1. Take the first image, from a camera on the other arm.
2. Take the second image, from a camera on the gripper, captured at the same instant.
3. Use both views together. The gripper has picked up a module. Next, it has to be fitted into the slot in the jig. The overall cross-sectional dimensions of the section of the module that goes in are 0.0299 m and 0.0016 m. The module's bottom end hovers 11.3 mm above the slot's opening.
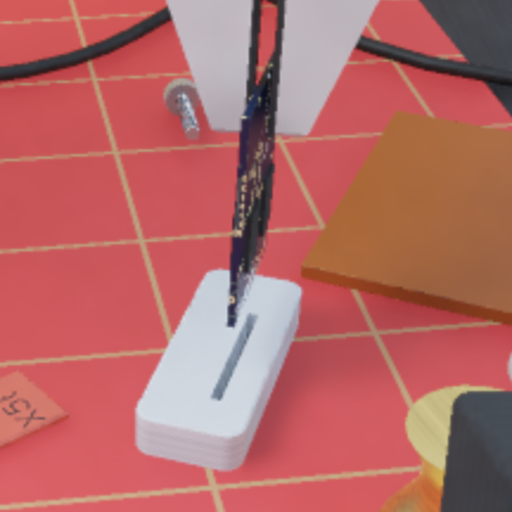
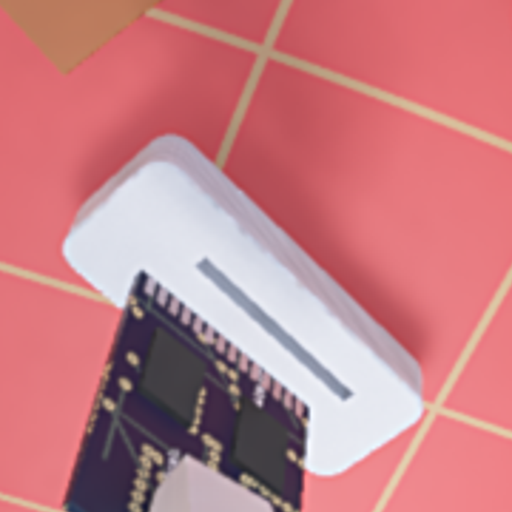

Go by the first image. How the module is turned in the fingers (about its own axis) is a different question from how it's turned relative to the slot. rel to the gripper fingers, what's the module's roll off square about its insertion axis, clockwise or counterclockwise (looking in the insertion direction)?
clockwise
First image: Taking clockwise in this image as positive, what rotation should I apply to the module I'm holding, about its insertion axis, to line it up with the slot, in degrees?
+2.3°
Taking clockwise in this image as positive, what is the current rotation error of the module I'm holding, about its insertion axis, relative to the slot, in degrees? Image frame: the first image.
-2.3°
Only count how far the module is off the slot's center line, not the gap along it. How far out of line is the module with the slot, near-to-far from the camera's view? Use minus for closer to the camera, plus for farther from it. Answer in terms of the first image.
+8.0 mm
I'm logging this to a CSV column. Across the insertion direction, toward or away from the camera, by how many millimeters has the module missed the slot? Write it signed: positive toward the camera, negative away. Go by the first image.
-8.0
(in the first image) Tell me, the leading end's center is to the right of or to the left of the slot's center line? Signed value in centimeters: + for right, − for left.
0.13
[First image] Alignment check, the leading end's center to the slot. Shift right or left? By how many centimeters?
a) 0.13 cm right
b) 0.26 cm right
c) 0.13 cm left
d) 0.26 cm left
c
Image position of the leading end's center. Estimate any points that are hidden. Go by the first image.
(246, 286)
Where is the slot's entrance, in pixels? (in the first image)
(235, 355)
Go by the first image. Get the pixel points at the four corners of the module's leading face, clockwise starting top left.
(258, 247), (265, 248), (234, 328), (226, 327)
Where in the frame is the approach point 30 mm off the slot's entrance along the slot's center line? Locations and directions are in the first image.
(245, 225)
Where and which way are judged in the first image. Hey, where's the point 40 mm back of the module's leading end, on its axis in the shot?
(261, 101)
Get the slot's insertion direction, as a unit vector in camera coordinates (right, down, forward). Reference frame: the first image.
[0.01, 0.76, 0.65]
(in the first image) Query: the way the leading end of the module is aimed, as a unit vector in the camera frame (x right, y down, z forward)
[0.01, 0.76, 0.65]
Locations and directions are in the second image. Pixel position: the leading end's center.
(225, 342)
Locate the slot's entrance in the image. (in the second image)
(276, 332)
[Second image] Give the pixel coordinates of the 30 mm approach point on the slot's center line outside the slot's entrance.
(258, 470)
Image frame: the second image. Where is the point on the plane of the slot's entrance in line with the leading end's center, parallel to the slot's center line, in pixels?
(234, 296)
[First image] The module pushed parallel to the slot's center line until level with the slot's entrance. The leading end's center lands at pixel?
(243, 332)
